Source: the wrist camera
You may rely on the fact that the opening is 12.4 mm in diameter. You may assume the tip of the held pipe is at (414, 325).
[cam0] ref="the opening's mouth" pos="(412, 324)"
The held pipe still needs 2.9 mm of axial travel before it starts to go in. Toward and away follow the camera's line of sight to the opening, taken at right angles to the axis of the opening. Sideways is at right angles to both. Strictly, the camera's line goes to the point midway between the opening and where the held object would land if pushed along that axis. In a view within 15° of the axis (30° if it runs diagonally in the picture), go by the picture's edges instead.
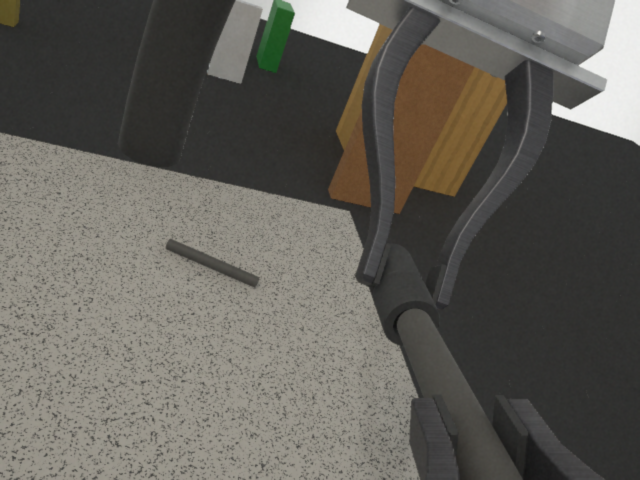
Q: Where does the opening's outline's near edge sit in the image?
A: (406, 309)

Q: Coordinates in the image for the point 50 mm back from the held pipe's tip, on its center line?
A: (450, 401)

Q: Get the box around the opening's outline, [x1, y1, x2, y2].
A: [393, 308, 430, 339]

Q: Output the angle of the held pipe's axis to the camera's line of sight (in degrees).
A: 23°

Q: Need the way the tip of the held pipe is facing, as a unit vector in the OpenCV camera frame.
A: [-0.01, -0.21, 0.98]

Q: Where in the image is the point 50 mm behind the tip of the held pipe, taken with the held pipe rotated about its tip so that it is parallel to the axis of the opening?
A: (467, 449)

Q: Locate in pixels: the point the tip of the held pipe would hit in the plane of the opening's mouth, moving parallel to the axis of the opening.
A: (412, 319)

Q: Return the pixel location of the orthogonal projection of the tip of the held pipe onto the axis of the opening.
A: (414, 329)

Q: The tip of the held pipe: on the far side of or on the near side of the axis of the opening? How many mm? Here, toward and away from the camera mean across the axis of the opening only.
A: Near side, 2 mm

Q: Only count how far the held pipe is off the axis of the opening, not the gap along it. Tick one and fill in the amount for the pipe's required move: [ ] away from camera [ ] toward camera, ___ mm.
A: Away from camera, 2 mm

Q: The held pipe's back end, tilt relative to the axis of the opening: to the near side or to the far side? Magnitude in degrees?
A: Near side, 17°
